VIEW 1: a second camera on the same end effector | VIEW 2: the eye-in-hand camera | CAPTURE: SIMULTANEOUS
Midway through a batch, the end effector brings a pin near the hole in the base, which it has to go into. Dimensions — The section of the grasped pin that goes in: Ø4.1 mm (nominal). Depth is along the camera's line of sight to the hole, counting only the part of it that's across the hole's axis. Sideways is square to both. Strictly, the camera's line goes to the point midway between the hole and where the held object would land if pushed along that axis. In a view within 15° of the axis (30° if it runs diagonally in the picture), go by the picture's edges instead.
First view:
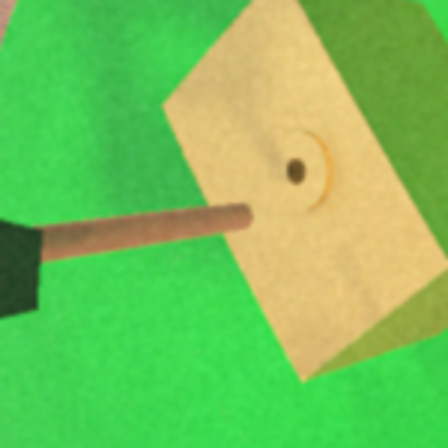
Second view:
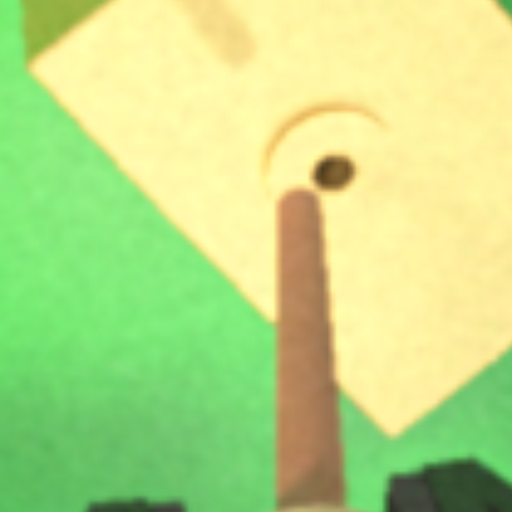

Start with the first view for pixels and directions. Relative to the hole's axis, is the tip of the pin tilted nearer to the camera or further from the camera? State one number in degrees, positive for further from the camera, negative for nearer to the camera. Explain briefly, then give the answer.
Tip at (242, 215)
30 mm back along its center line: (107, 234)
If it were straight, that would be at (80, 233)
The difference has a component of 23.5 px nearer to the camera
At about 4.49 px/mm, that's 23.5 / 4.49 = 5.2 mm
Its rear end leans asin(5.2 / 30) = 10° that way, so its tip points further from the camera
Answer: 10
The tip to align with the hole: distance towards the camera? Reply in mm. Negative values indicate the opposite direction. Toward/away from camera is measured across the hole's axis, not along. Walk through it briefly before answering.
The first view: tip at (242, 215), hole at (296, 171)
The second view: tip at (299, 206), hole at (333, 173)
Let g be the gap along the axis, d the offset away from the first view's camera, and s the offset downward in the first view
s ≈ 6.5 mm
In the first view it looks 8.4 mm out along the axis: 0.66 g + 0.75 d - 0.02 s = 8.4
In the second view it looks -4.1 mm across the axis (right is positive): 0.92 d + 0.39 s = -4.1
Solving: g = 21.1 mm, d = -7.2 mm
Answer: -7.2
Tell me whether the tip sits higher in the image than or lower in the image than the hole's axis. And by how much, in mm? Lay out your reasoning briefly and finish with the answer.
Tip at (242, 215), hole at (296, 171)
Gap along the axis ≈ 21.0 mm
Pushed straight in, it lands at (330, 206)
Its miss has a component of 38.1 px toward the bottom of the picture
Scale that way ≈ 5.89 px/mm
Offset = 38.1 / 5.89 = 6.5 mm
Answer: 6.5 mm lower
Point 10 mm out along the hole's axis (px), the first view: (256, 173)
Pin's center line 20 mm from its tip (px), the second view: (304, 306)
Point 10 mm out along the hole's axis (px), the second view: (356, 208)
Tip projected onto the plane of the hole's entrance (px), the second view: (257, 131)
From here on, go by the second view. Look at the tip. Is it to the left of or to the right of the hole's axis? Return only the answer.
Left
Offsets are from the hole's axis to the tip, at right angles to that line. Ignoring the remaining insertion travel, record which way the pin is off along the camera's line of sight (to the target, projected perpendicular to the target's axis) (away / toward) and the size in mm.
Toward, 8.6 mm
